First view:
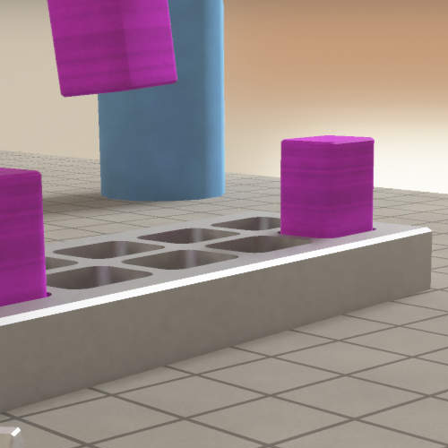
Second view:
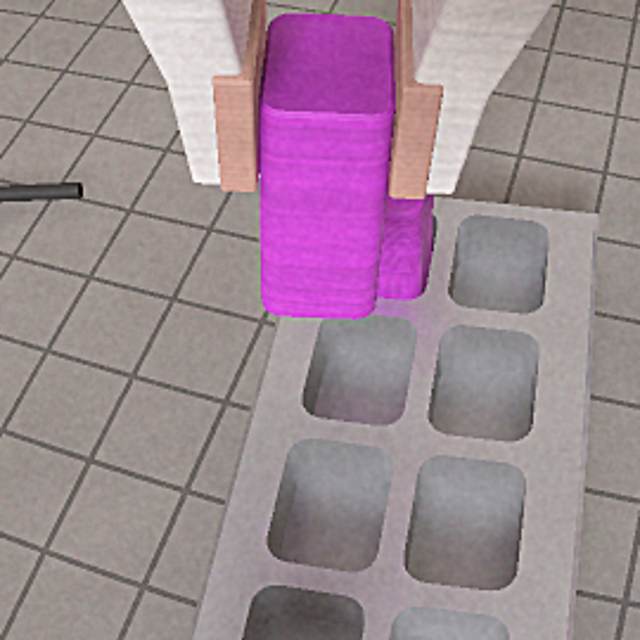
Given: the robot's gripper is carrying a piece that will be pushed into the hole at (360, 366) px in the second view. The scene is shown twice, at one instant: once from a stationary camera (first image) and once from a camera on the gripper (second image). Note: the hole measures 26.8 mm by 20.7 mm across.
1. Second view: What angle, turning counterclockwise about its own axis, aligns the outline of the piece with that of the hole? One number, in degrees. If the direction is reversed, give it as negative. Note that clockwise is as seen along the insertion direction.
-10
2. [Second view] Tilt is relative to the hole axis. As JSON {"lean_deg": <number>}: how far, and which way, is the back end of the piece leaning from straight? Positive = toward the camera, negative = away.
{"lean_deg": -3}
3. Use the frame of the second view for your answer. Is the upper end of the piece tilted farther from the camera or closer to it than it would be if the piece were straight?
farther
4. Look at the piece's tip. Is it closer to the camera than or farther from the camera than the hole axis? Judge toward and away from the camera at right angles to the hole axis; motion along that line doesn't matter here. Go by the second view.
Closer
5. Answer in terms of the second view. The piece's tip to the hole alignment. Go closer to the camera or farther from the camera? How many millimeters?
Farther, 7 mm
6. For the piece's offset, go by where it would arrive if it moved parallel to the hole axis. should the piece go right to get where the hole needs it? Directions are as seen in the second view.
yes
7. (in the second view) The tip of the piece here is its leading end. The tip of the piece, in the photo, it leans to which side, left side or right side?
left
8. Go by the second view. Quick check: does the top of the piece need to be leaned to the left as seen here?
Yes.
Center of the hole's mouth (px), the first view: [88, 277]
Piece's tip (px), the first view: [120, 90]
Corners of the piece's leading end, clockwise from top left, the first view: [59, 97], [118, 89], [179, 82], [122, 91]
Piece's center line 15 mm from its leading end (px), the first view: [111, 22]
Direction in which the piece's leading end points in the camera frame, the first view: [0.11, 0.97, 0.23]
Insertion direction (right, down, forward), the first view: [0.01, 0.97, 0.23]
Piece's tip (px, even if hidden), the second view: [320, 264]
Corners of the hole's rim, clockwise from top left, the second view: [324, 308], [420, 320], [401, 428], [297, 414]
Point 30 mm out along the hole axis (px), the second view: [354, 273]
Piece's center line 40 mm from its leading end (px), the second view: [328, 72]
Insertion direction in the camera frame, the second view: [0.01, 0.69, 0.73]
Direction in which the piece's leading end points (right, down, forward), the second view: [-0.08, 0.73, 0.68]
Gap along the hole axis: 42 mm
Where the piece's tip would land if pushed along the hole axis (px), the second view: [335, 398]
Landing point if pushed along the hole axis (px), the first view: [125, 273]
